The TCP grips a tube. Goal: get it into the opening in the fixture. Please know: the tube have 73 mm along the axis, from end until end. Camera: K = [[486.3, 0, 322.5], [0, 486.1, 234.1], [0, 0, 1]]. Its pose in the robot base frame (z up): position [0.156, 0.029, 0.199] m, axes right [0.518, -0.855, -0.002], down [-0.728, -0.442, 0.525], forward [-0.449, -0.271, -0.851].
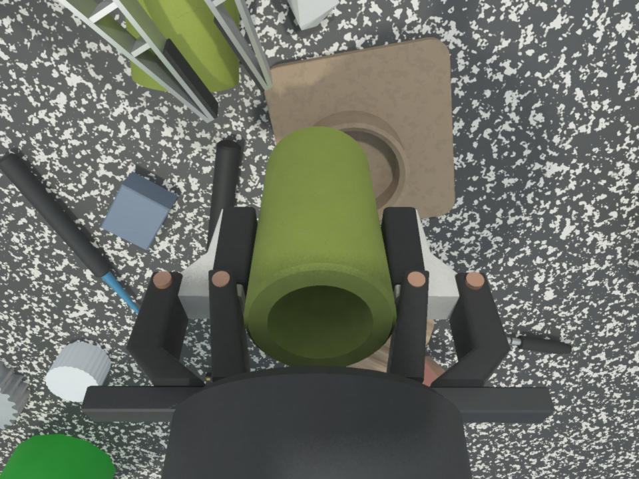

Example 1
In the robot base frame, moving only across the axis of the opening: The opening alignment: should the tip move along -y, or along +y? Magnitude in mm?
16.4 mm -y
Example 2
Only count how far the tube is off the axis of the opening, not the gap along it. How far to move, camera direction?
9.9 mm away from the camera.
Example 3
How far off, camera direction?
9.9 mm too close to the camera.
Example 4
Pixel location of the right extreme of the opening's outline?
[400, 175]
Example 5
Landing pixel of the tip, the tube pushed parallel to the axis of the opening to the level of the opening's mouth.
[318, 157]
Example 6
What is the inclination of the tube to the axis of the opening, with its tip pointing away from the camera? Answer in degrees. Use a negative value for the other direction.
-5.3
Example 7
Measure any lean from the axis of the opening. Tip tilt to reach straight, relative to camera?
5.3° away from the camera.
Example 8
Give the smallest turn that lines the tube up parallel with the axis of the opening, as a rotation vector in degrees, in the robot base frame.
[-4, 4, 0]
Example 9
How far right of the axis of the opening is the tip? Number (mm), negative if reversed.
-13.1
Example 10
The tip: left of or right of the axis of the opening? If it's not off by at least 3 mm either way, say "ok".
Left
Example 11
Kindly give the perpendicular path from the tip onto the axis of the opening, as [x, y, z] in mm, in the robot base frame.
[-0.7, -16.4, 0.0]
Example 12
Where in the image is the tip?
[317, 174]
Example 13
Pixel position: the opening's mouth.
[352, 178]
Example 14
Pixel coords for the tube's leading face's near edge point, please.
[314, 126]
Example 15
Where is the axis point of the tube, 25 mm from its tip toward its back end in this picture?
[318, 212]
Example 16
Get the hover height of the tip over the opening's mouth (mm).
15.9
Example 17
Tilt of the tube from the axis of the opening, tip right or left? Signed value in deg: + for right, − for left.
-0.7
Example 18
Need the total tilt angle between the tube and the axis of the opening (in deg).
5.4
